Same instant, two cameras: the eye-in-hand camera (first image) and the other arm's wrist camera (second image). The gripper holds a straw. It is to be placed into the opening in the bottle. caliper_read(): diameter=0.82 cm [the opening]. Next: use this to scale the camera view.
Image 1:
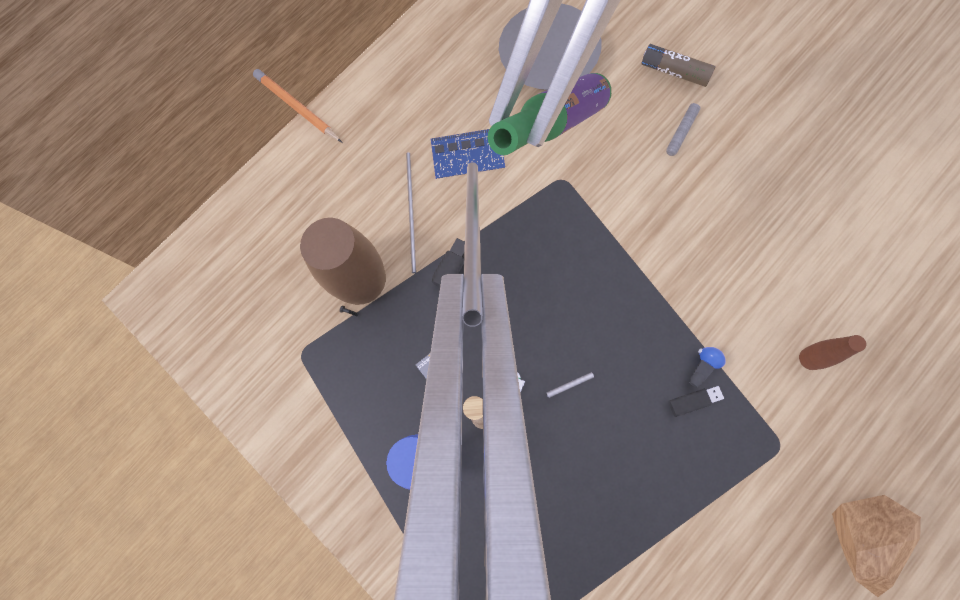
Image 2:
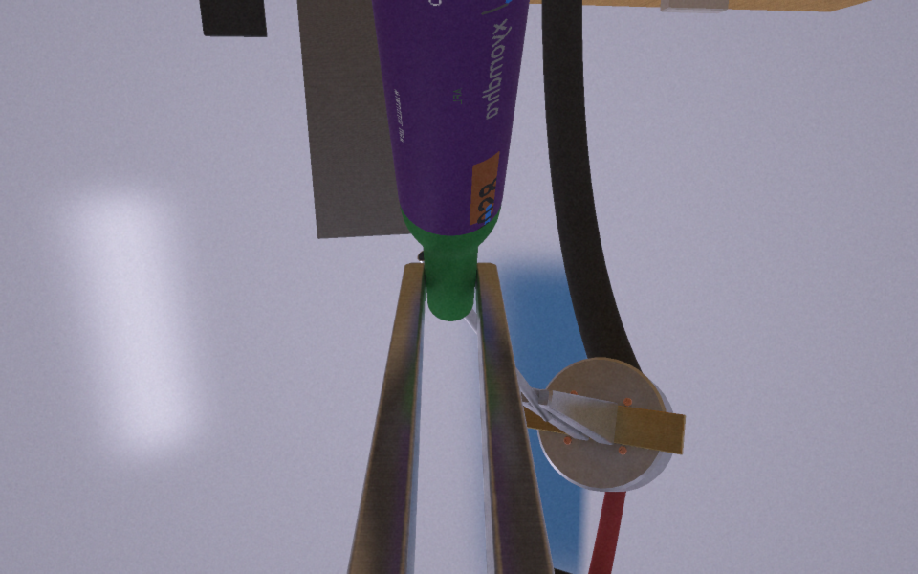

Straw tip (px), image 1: (472, 167)
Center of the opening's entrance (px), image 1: (502, 138)
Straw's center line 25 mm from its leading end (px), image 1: (472, 184)
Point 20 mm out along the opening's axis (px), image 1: (481, 149)
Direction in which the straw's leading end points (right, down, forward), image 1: [0.00, -0.48, 0.88]
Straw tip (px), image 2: (423, 255)
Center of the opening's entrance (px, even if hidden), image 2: (450, 300)
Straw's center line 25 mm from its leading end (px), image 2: (457, 298)
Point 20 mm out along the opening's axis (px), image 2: (450, 328)
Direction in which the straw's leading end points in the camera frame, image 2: [-0.42, -0.55, -0.72]
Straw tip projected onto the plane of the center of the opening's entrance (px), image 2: (423, 252)
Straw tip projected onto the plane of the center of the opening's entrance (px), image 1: (474, 166)
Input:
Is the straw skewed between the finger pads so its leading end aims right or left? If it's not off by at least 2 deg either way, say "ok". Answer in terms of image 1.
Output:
ok
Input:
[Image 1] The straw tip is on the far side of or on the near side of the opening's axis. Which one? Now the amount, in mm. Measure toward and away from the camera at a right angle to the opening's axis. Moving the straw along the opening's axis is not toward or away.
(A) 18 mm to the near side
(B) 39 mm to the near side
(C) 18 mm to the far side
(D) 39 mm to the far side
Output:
C
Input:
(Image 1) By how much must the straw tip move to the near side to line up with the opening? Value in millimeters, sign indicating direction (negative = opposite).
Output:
18
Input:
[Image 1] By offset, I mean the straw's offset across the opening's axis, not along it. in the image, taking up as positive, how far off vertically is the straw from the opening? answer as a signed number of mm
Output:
-5 mm
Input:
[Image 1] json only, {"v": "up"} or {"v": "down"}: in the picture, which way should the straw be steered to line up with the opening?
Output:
{"v": "up"}
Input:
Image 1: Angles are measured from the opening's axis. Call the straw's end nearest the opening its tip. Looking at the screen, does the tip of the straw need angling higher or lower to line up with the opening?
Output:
Lower
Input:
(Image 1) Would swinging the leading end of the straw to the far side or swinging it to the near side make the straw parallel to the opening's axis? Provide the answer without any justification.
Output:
Near side
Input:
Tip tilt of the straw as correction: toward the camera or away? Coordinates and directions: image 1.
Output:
As correction, the tip should be tilted 24° toward the camera.
